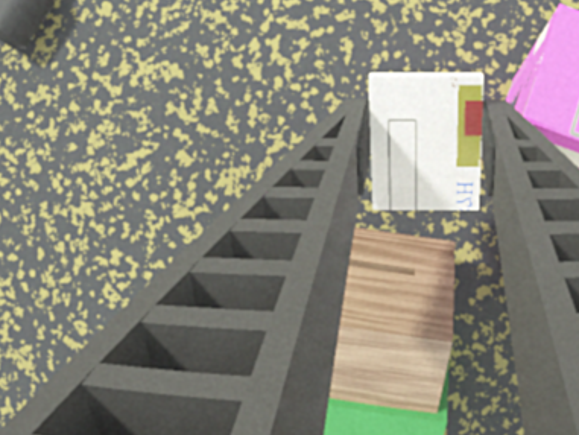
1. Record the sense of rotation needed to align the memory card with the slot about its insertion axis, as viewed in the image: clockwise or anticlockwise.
clockwise
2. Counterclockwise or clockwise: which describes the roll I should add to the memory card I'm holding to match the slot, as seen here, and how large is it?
Clockwise, 3°.
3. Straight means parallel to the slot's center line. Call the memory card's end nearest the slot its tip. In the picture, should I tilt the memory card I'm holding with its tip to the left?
Yes
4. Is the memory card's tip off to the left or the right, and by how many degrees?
The right, 8°
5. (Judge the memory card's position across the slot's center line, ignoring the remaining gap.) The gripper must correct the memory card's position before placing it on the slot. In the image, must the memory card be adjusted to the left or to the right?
To the left
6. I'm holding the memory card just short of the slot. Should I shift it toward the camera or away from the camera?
I should shift it away from the camera.
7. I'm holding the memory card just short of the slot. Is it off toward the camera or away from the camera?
It's off toward the camera.
